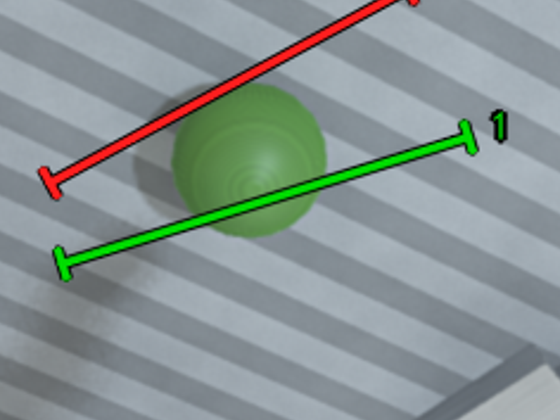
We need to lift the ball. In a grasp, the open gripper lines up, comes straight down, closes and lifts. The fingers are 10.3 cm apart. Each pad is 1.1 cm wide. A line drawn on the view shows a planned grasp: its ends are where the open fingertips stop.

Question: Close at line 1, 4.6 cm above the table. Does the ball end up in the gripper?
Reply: No
